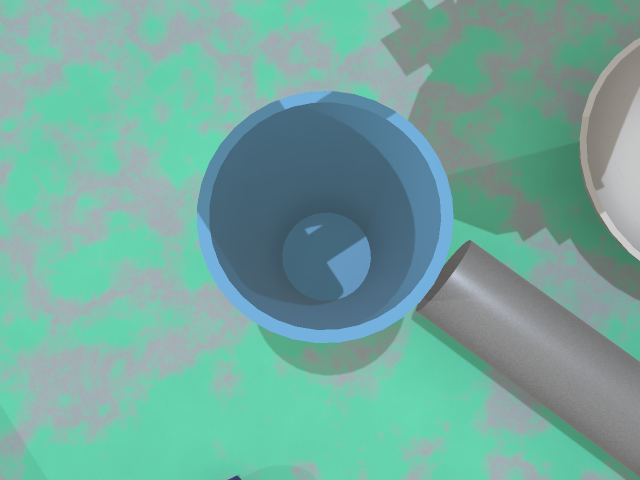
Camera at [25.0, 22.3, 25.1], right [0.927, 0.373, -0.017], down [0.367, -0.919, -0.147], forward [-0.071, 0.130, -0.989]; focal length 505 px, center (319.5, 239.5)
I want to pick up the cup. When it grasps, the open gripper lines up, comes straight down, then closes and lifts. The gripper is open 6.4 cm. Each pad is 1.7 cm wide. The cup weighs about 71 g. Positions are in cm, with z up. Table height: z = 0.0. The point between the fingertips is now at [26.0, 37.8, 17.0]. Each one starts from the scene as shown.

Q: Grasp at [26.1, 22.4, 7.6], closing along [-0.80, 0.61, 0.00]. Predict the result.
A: It's held firmly, and lifts cleanly.

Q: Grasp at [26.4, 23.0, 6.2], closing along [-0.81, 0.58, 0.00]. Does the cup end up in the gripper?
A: Yes.

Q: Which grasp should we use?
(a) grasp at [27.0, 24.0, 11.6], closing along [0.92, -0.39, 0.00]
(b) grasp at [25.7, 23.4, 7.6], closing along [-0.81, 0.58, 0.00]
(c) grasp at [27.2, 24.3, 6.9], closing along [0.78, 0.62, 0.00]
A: (b)

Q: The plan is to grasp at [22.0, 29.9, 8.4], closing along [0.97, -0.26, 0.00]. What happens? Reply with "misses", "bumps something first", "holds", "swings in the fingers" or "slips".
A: bumps something first

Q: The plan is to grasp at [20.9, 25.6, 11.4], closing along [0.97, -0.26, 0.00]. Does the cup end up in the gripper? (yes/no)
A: no

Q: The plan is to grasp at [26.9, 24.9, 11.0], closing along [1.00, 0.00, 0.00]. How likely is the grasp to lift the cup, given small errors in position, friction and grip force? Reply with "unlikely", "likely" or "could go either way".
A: could go either way
